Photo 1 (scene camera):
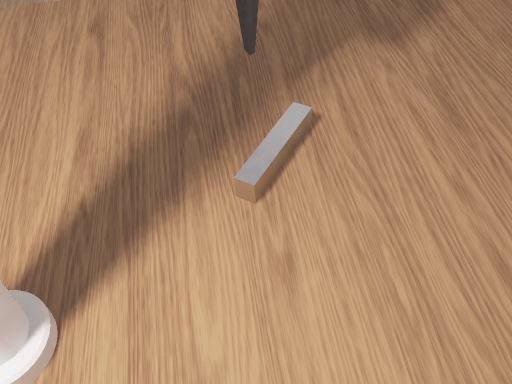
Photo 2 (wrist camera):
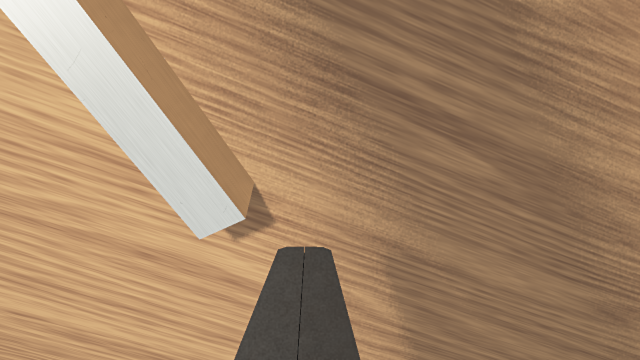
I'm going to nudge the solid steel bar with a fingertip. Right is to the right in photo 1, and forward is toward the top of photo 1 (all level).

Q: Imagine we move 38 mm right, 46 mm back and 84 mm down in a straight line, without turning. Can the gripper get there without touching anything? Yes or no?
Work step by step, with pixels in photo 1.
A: Path of the gripper's tip: (249, 52) to (287, 139)
Height above the table: 93 mm to 9 mm
After 79 mm, a finger hits the solid steel bar at (280, 119).
Answer: No
